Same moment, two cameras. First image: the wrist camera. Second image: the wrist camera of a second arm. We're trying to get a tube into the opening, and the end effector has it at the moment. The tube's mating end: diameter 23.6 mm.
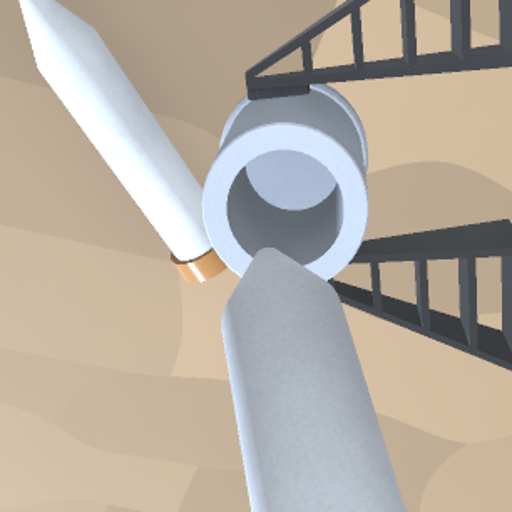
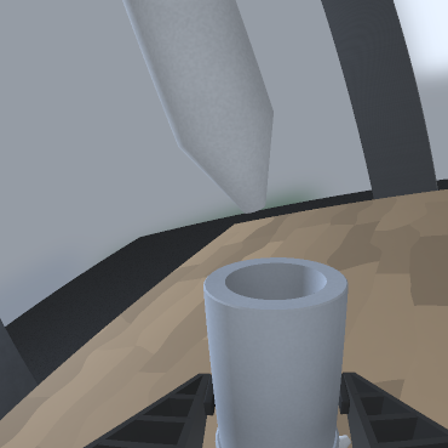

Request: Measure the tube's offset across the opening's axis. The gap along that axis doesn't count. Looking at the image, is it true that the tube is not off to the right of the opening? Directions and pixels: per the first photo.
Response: Yes
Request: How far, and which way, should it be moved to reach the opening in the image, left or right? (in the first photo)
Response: 1.8 mm right
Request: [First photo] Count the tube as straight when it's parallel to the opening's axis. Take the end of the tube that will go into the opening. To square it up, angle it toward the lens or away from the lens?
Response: Away from the lens
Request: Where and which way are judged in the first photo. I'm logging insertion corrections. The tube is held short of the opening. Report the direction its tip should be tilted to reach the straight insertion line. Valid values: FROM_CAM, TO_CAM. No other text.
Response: FROM_CAM
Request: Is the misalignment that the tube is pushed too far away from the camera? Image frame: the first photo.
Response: Yes
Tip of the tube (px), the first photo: (268, 259)
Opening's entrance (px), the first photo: (285, 210)
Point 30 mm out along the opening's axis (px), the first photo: (278, 250)
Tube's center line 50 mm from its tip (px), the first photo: (306, 421)
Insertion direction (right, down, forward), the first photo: [0.01, -0.51, 0.86]
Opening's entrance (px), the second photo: (275, 279)
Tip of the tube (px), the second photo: (254, 208)
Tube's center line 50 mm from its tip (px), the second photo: (184, 15)
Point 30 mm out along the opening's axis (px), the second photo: (274, 159)
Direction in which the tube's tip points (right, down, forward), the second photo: [0.30, 0.81, 0.51]
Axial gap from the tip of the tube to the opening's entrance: 17.6 mm
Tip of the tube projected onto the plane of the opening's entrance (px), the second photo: (255, 274)
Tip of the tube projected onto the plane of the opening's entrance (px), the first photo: (272, 235)
